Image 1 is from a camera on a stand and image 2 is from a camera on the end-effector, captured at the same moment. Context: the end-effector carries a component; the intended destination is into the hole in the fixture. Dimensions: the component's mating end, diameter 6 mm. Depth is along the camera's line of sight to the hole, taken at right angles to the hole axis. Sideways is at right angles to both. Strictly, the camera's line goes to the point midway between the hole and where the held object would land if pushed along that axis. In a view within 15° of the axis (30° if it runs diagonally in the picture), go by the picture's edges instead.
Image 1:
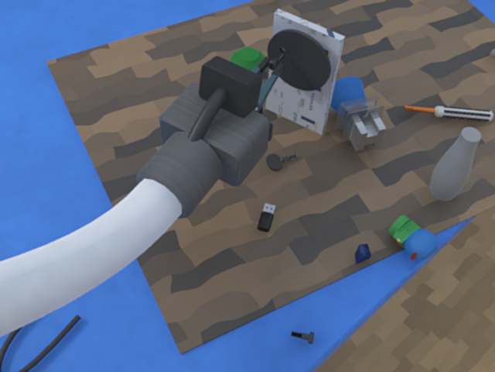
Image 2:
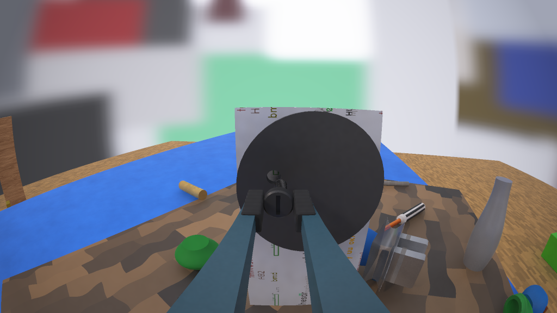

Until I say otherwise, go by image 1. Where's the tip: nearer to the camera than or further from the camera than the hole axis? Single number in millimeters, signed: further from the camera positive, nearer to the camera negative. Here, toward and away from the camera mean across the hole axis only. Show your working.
Image 1: tip at [282, 55], hole at [282, 50]
Image 2: tip at [280, 184], hole at [273, 177]
Let g be the gap along the axis, d the offset away from image 1's camera, and s the offset to the right in image 1
s ≈ 3.7 mm
In image 1 it looks 4.3 mm out along the axis: 0.73 g + 0.68 d = 4.3
In image 2 it looks 3.3 mm out along the axis: 0.33 g + 0.87 d + 0.36 s = 3.3
Solving: g = 5.9 mm, d = 0.0 mm
Answer: 0.0
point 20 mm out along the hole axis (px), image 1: [273, 60]
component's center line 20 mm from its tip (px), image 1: [272, 65]
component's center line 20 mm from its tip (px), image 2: [278, 203]
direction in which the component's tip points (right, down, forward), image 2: [0.05, -0.21, 0.98]
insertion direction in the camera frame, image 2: [0.00, -0.23, 0.97]
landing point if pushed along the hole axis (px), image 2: [280, 180]
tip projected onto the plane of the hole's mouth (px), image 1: [284, 52]
